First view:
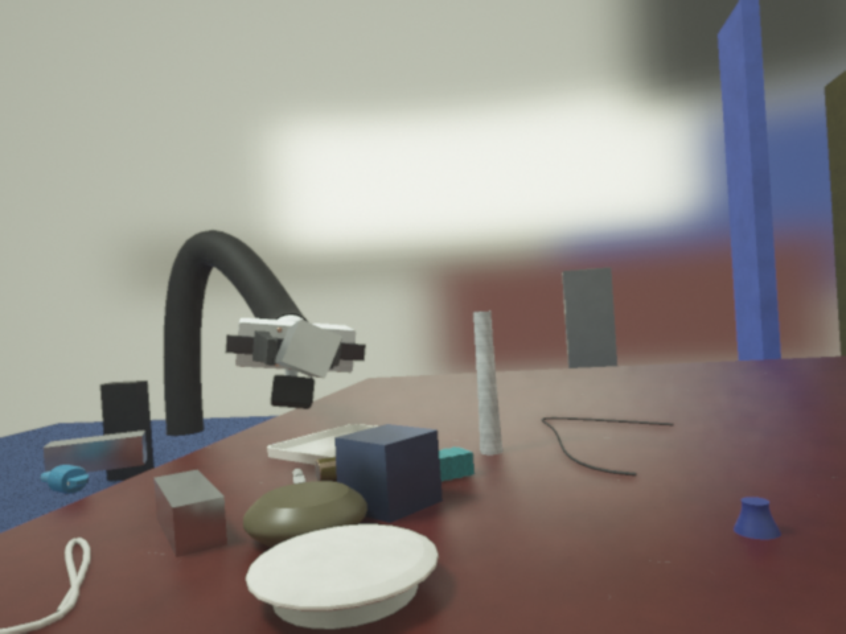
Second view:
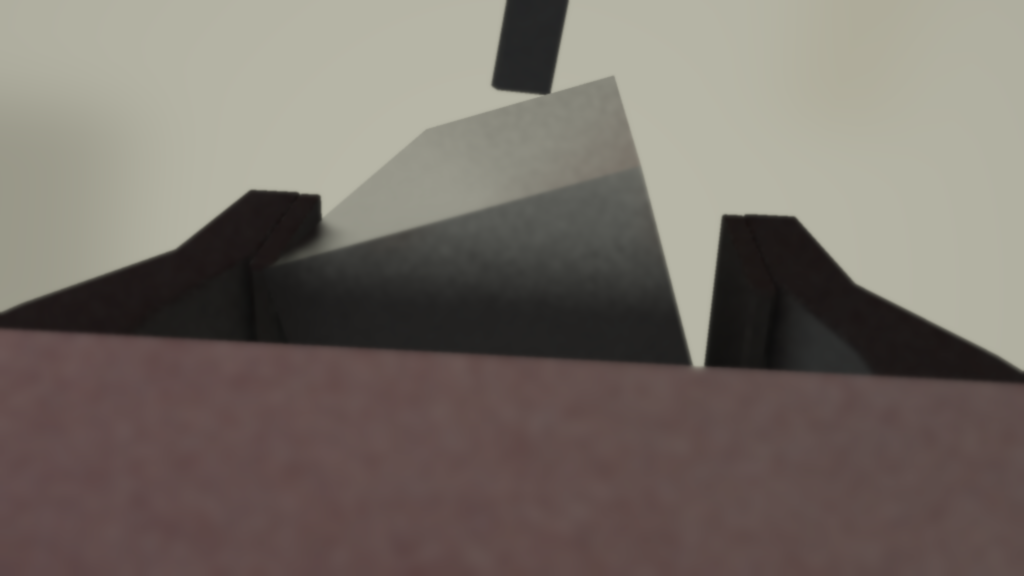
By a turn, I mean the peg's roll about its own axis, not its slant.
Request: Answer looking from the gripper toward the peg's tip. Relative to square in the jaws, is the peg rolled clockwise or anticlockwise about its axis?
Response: anticlockwise
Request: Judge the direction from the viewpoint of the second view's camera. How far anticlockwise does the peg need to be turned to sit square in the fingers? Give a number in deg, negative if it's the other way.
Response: -19
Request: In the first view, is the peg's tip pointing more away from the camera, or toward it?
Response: toward
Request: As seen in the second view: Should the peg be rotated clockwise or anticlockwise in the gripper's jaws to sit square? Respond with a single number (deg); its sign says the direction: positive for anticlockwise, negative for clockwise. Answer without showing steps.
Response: -19
